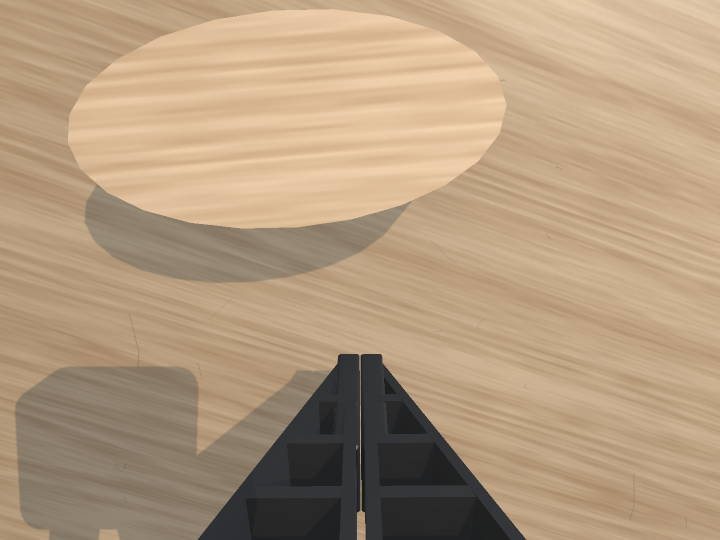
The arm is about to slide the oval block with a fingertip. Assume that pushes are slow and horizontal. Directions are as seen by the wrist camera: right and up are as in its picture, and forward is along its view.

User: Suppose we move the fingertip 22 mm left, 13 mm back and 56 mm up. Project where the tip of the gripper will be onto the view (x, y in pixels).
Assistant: [263, 143]

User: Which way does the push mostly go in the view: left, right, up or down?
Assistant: up

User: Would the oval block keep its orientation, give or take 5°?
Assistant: No

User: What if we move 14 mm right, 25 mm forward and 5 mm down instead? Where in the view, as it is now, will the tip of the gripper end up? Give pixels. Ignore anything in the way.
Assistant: [408, 381]

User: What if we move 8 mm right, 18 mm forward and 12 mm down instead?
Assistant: [389, 410]

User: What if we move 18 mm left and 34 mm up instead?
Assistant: [289, 247]

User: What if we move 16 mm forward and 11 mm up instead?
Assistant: [360, 331]

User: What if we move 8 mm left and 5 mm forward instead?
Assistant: [330, 378]

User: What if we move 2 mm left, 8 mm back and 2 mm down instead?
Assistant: [351, 397]
